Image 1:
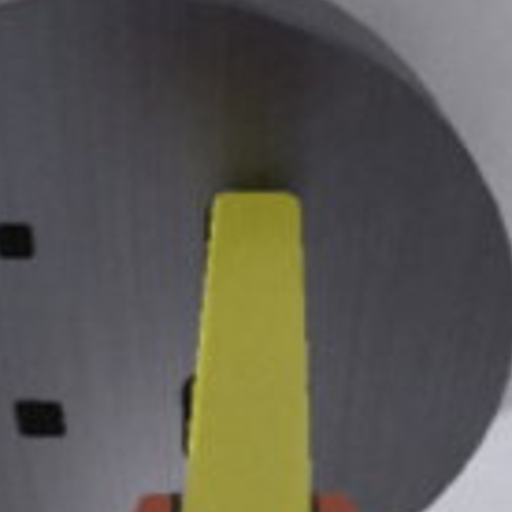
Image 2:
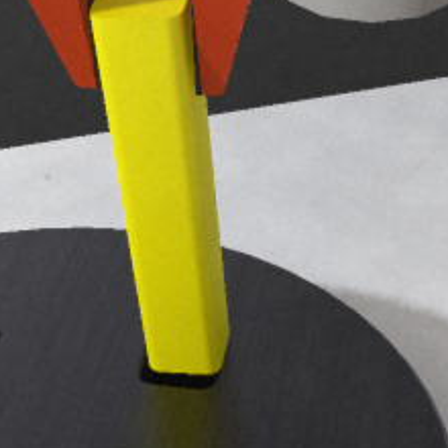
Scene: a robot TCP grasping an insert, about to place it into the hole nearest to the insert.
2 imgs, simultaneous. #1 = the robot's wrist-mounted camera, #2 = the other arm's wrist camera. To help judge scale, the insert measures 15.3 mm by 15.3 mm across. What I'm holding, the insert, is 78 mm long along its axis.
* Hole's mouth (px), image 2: [182, 360]
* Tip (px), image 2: [189, 347]

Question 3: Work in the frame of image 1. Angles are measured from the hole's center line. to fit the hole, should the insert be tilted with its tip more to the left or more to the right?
left

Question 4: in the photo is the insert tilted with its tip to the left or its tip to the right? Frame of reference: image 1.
right
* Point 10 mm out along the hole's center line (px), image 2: [180, 322]
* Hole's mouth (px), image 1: [250, 240]
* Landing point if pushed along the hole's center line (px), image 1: [256, 225]

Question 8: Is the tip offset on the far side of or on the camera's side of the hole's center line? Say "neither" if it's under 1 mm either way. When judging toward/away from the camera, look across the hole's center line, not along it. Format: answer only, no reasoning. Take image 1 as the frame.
Camera's side

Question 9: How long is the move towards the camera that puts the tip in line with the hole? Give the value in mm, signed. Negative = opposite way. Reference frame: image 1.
-3.1
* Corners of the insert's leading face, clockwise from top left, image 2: [161, 320], [231, 324], [219, 375], [147, 370]
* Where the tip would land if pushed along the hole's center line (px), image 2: [189, 351]
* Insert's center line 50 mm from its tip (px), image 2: [162, 144]
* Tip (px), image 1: [256, 228]
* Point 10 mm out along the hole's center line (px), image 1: [252, 269]
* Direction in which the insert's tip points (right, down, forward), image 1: [0.05, -0.65, 0.76]

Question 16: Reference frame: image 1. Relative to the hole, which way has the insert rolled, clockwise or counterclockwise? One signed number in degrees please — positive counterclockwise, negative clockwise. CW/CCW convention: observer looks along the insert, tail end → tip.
0.3

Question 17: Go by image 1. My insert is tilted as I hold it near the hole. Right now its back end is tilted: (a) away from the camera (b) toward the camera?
a

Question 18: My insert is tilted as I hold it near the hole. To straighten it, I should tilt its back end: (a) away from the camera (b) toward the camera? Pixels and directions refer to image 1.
b
